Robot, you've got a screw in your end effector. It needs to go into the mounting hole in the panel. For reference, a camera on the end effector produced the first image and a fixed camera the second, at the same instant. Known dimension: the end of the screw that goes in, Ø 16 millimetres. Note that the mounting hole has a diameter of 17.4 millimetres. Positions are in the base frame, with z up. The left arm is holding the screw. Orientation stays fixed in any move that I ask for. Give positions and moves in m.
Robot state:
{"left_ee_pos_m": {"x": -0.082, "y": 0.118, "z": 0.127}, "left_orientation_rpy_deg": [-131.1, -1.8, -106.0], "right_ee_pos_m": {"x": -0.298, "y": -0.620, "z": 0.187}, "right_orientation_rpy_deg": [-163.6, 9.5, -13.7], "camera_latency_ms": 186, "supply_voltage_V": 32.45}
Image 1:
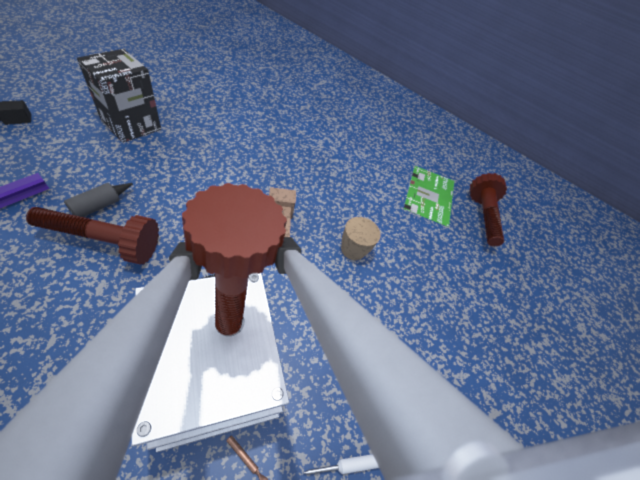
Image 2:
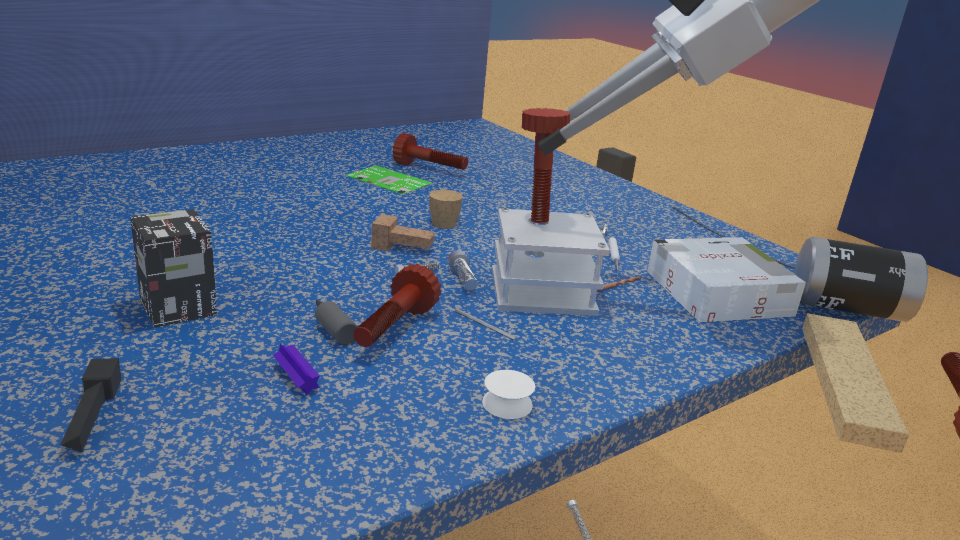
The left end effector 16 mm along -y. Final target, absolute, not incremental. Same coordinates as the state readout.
{"x": -0.082, "y": 0.102, "z": 0.127}

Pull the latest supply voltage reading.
32.45 V
